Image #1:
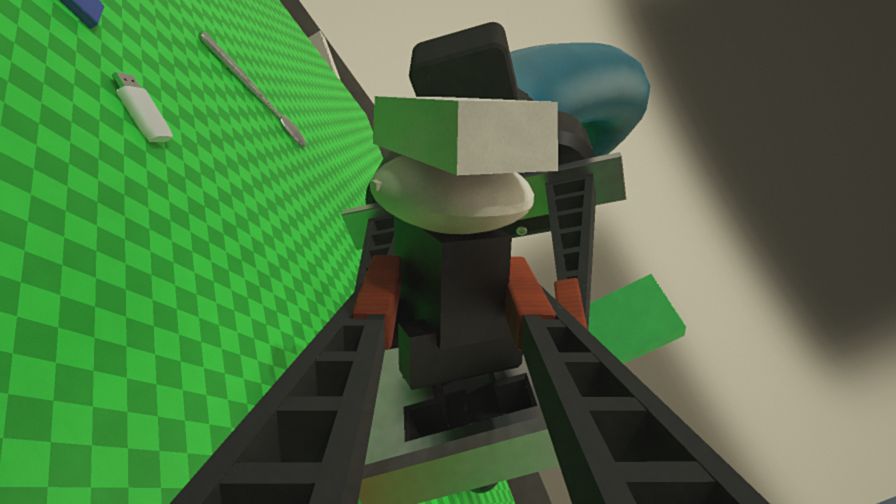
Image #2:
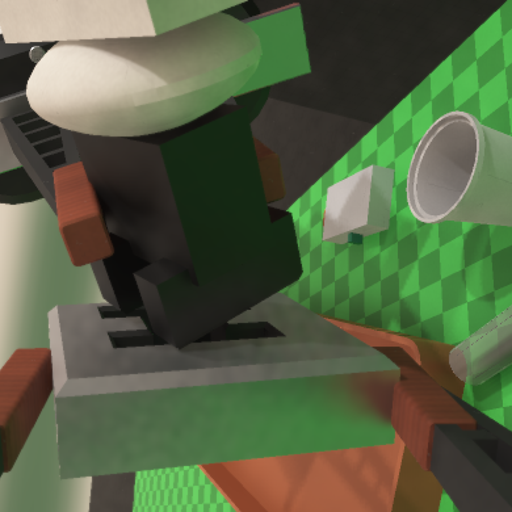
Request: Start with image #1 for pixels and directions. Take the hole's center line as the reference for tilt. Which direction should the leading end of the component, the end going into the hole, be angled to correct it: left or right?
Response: right
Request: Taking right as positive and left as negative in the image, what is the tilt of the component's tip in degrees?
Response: -19°
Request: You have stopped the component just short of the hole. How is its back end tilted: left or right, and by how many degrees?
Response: Right, 19°
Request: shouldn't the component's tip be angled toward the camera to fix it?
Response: no
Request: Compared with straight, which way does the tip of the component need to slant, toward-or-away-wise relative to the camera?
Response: Away from the camera
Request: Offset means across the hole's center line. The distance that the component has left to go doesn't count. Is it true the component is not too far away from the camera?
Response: No
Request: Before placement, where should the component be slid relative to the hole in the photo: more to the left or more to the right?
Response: It should be slid more to the right.
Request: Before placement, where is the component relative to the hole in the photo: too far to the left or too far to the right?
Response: It's too far to the left.
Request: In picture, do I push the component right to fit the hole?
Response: Yes
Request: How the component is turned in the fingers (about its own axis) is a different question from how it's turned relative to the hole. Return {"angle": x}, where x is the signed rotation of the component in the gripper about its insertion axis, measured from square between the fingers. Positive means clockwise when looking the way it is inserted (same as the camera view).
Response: {"angle": -21}
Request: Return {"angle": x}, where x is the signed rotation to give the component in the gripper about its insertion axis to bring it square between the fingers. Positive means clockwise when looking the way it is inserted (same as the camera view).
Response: {"angle": 21}
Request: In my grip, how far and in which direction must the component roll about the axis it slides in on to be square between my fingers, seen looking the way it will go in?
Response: 21° clockwise
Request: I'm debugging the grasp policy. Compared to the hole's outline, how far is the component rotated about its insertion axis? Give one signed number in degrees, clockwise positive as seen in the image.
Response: -19°
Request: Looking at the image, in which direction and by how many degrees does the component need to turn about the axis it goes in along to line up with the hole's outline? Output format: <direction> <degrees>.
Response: clockwise 19
